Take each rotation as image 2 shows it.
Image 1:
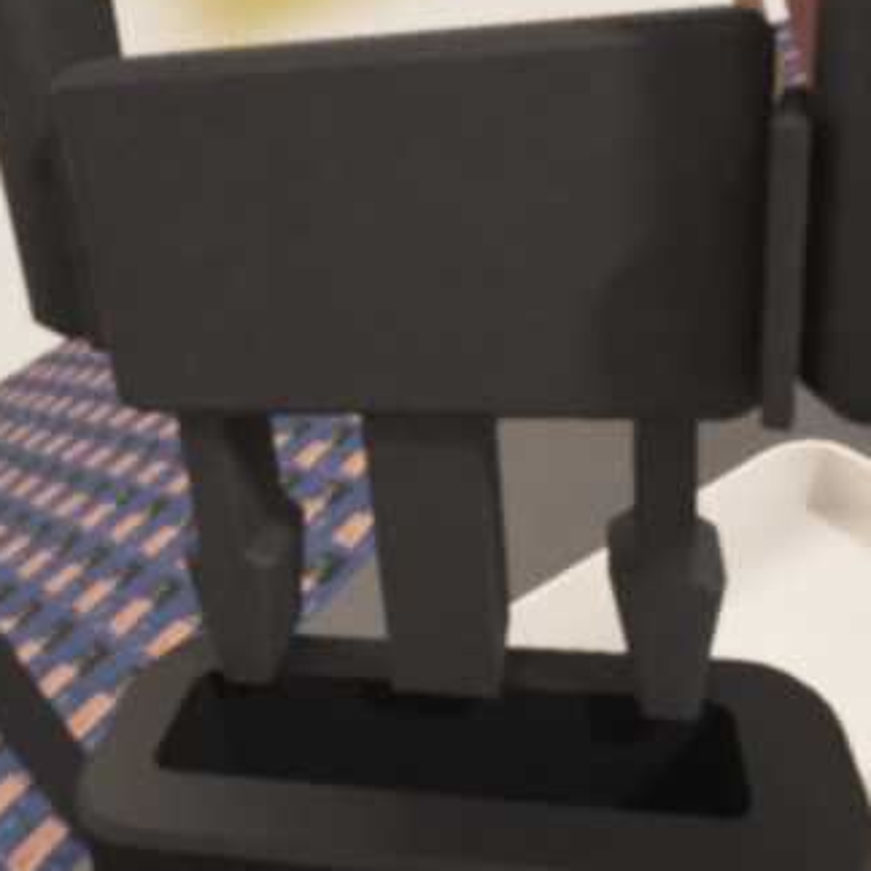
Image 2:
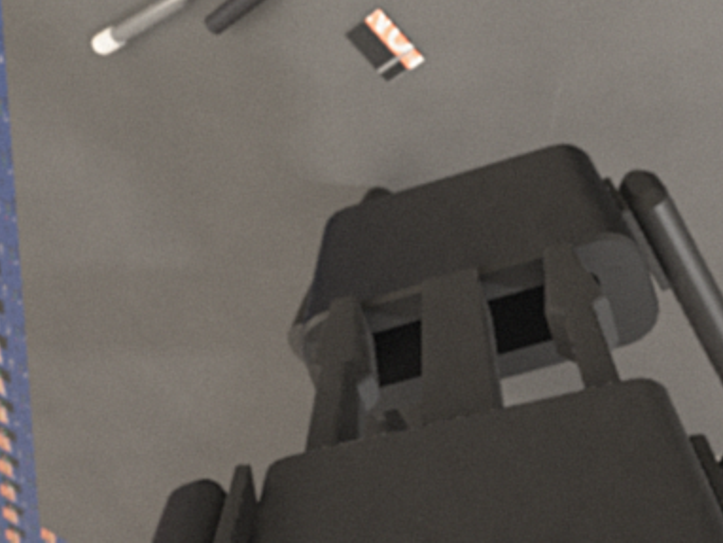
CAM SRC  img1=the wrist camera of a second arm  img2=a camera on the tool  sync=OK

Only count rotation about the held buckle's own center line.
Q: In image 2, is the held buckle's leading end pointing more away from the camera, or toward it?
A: Away
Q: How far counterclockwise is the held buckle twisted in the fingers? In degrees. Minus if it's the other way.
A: 11
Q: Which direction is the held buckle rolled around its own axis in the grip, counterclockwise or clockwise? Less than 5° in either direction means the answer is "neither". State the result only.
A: Counterclockwise
